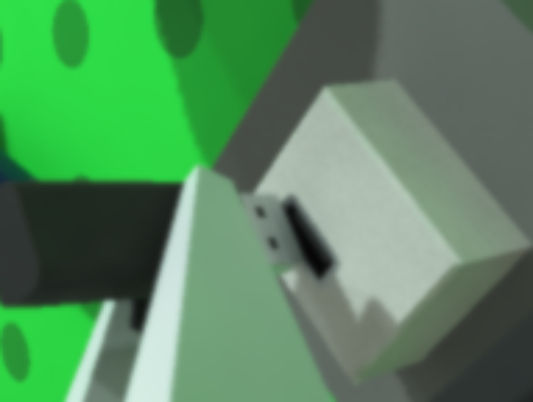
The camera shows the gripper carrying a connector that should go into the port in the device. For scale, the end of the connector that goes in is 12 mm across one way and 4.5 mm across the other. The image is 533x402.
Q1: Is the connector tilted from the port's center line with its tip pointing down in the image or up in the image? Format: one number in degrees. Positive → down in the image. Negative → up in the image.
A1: 6
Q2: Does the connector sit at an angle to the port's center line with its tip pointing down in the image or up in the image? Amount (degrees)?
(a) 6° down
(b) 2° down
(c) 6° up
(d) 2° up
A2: a
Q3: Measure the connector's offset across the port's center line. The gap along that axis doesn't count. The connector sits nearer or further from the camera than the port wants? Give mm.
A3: Further, 3.4 mm.
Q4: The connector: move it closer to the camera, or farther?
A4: Closer
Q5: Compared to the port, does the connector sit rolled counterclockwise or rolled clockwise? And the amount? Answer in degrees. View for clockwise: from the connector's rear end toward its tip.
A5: 13° clockwise
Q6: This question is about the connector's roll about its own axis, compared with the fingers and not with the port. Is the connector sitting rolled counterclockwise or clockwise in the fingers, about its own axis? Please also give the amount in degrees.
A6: 13° clockwise
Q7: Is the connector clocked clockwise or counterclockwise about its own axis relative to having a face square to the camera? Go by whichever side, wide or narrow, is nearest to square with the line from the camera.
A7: Counterclockwise
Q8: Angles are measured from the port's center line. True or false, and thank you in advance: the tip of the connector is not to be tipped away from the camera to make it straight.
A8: True
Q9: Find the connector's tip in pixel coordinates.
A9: x=281, y=233
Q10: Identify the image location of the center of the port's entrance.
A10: x=305, y=240
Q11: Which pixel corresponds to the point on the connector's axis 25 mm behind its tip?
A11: x=164, y=238
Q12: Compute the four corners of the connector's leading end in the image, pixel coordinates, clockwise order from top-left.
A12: x=258, y=206, x=277, y=192, x=306, y=261, x=286, y=274
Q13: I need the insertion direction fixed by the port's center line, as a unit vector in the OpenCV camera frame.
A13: [0.79, -0.10, 0.60]
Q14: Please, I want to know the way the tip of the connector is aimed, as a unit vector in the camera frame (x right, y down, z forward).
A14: [0.73, 0.03, 0.68]
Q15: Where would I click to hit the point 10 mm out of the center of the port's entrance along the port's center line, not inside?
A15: x=257, y=251
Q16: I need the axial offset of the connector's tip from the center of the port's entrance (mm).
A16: 1.4
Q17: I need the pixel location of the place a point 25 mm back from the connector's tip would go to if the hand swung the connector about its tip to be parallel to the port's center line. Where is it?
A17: x=153, y=260
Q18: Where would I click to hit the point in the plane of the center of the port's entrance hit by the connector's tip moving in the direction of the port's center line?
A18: x=288, y=232
